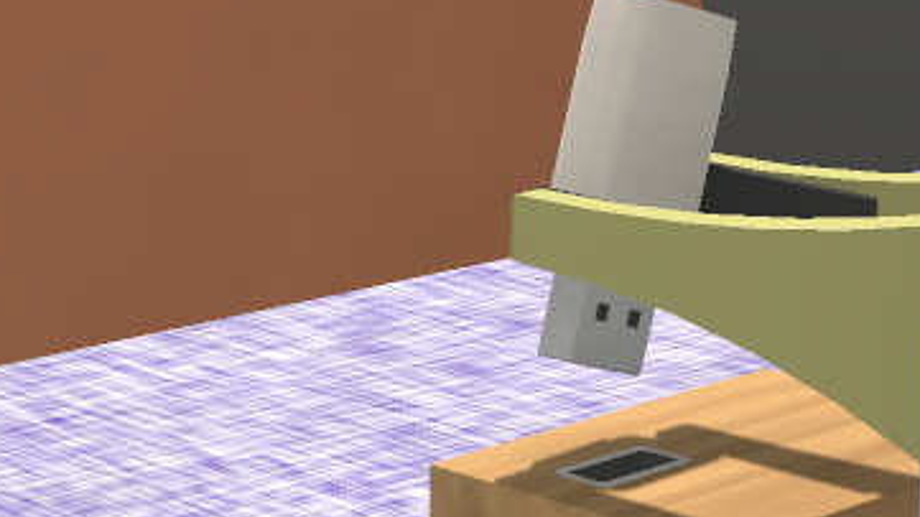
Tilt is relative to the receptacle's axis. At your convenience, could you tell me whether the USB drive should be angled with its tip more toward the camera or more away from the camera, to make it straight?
Away

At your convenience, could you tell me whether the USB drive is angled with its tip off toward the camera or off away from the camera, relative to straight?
Toward

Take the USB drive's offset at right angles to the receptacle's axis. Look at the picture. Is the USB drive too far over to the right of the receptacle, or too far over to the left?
left

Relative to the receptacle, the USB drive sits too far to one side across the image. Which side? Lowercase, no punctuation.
left

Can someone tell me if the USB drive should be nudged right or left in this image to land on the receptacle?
It should be nudged right.

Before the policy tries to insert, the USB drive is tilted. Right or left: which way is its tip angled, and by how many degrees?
Left, 10.4 degrees

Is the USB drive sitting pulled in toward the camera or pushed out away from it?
Pushed out away from the camera, 5.7 mm.

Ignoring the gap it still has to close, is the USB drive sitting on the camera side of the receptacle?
No
